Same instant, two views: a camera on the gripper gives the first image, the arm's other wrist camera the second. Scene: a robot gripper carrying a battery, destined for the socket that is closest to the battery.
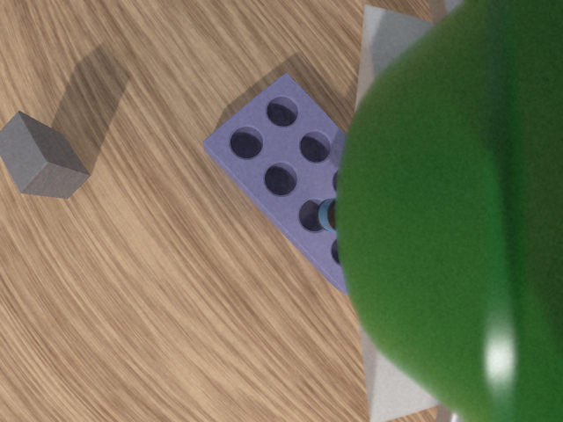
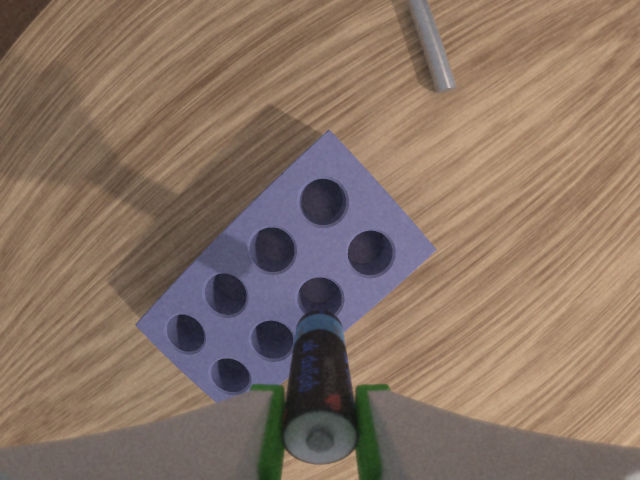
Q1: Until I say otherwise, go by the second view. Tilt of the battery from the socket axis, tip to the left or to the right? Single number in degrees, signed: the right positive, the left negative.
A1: 0
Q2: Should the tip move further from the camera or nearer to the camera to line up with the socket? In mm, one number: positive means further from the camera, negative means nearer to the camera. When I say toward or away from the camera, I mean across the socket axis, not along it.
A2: -1
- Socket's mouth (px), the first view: [315, 215]
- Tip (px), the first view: [331, 214]
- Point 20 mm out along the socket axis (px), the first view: [327, 215]
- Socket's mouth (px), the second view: [319, 299]
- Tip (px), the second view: [319, 331]
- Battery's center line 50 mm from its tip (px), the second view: [320, 439]
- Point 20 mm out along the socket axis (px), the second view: [319, 319]
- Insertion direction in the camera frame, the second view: [0.00, -0.16, 0.99]
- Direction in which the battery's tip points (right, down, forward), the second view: [0.00, -0.16, 0.99]
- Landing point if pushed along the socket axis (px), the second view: [319, 301]
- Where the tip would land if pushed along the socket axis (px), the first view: [313, 215]
